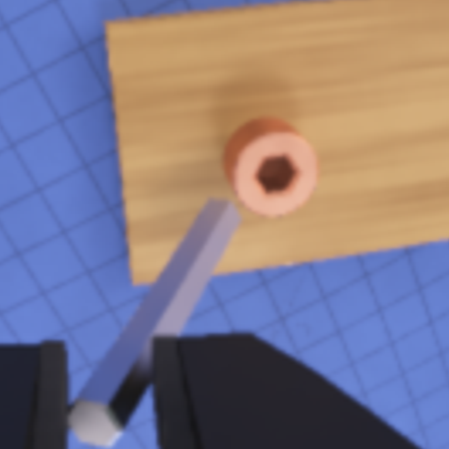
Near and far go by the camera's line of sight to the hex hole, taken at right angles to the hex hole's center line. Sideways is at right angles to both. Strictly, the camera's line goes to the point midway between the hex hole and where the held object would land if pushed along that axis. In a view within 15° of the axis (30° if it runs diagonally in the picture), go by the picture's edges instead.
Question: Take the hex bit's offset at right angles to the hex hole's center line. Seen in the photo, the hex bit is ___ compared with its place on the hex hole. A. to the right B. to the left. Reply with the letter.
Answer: B

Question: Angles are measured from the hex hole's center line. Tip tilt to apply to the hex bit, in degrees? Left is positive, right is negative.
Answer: +23°

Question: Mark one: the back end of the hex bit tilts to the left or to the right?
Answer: left

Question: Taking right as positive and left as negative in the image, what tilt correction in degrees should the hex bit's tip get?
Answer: -23°

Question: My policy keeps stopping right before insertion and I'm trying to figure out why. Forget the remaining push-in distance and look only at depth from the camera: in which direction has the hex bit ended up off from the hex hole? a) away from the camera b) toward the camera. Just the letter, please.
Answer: b

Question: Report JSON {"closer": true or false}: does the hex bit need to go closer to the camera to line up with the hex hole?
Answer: {"closer": false}

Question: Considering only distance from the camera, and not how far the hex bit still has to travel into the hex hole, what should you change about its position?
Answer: Move it farther from the camera
